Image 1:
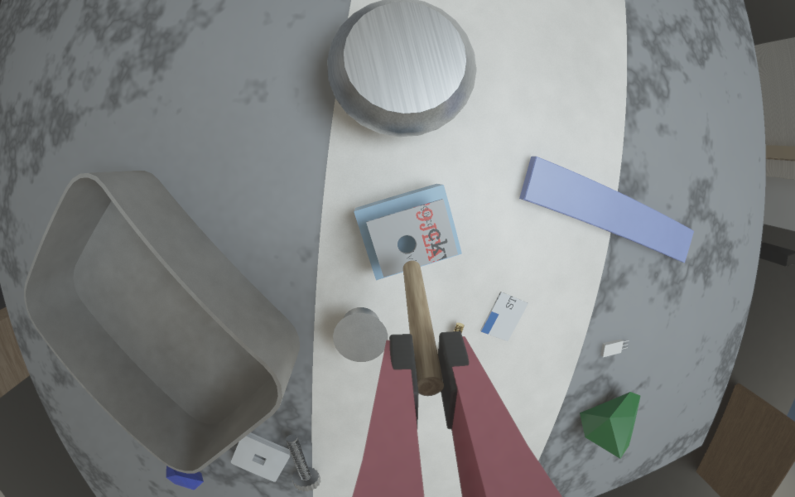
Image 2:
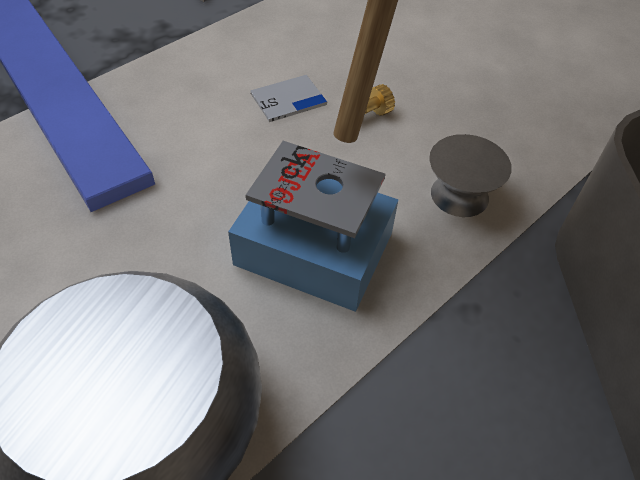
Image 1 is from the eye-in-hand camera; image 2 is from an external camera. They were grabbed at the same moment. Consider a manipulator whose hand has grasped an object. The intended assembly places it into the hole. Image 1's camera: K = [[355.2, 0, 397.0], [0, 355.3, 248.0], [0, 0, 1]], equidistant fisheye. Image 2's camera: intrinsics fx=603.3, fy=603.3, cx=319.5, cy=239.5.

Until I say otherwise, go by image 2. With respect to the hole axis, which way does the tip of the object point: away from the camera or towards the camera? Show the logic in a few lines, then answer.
Tip at (345, 135)
30 mm back along its center line: (367, 56)
If it were straight, that would be at (351, 62)
The difference has a component of 8.6 px away from the camera
At about 1.94 px/mm, that's 8.6 / 1.94 = 4.4 mm
Its rear end leans asin(4.4 / 30) = 8° that way, so its tip points towards the camera
So: towards
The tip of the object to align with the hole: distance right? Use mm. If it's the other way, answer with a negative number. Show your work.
Tip at (345, 135), hole at (329, 183)
Gap along the axis ≈ 17.4 mm
Pushed straight in, it lands at (342, 170)
Its miss has a component of 11.8 px right
Scale that way ≈ 2.73 px/mm
Offset = 11.8 / 2.73 = 4.3 mm
So: -4.3
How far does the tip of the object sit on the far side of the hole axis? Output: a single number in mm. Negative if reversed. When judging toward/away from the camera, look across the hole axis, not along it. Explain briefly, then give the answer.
Image 2: tip at (345, 135), hole at (329, 183)
Image 1: tip at (411, 268), hole at (406, 244)
Let g be the gap along the axis, d the offset away from image 2's camera, and s the offset to the right in image 2
s ≈ 4.3 mm
In image 2 it looks 17.0 mm out along the axis: 0.69 g + 0.73 d - 0.01 s = 17.0
In image 1 it looks 11.2 mm out along the axis: 0.22 g + 0.97 d + 0.13 s = 11.2
Solving: g = 17.2 mm, d = 7.1 mm
So: +7.1
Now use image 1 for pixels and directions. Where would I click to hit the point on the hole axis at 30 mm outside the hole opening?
(414, 258)
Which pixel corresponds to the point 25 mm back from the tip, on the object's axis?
(415, 295)
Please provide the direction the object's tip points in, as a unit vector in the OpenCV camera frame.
[-0.04, -0.41, 0.91]
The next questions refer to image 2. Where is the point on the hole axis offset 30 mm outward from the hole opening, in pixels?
(333, 120)
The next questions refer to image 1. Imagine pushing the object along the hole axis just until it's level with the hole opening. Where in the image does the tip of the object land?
(407, 259)
